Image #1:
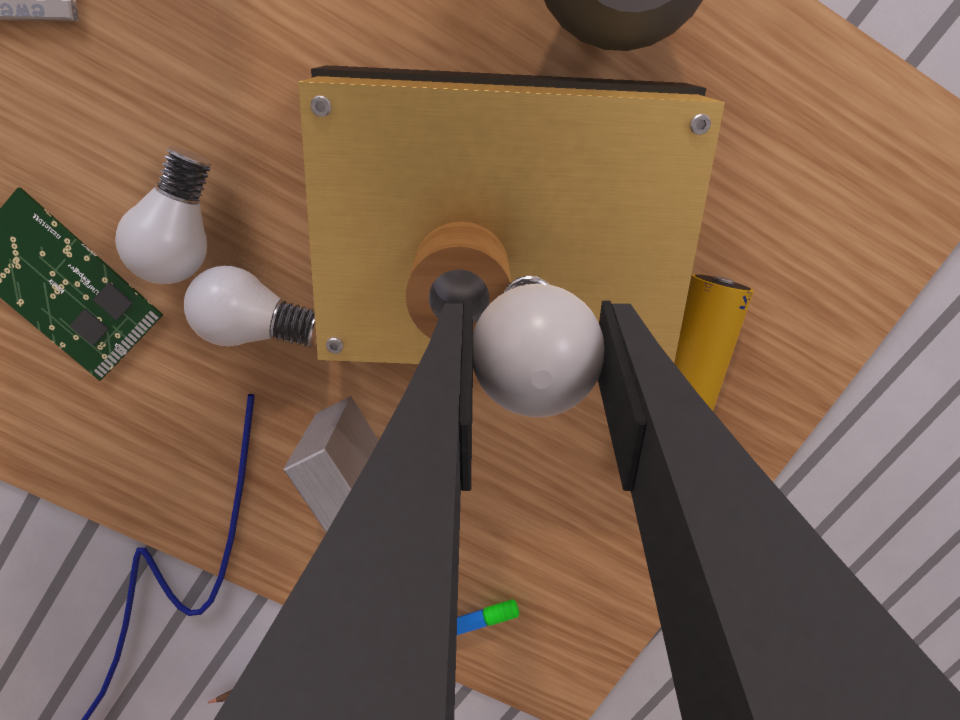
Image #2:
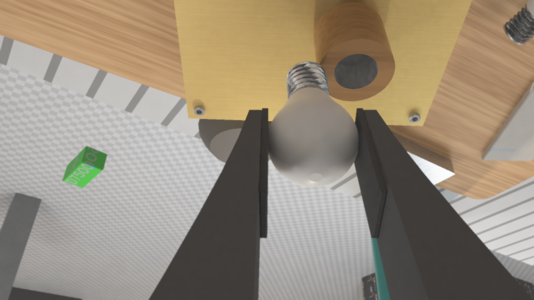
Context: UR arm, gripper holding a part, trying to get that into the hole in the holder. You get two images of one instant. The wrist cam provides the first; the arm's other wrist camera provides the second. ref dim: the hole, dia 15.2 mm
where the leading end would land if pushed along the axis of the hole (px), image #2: (306, 72)
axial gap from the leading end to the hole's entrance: 2 mm
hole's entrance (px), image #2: (356, 72)
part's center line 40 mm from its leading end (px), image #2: (314, 166)
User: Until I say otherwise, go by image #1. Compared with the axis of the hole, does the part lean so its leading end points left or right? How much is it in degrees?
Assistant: right, 0.6 degrees
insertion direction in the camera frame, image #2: [0.00, -0.73, 0.69]
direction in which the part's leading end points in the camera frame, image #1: [0.01, -0.41, 0.91]
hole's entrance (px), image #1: (459, 298)
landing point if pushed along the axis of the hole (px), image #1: (528, 298)
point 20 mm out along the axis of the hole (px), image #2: (363, 110)
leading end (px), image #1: (529, 301)
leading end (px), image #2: (306, 76)
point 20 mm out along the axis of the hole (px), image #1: (456, 330)
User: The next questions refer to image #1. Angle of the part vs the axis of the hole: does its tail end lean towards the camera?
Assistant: yes
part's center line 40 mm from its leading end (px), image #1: (540, 370)
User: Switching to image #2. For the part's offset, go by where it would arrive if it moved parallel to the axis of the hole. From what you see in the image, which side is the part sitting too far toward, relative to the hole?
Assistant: The left
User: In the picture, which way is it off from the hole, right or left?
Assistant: left
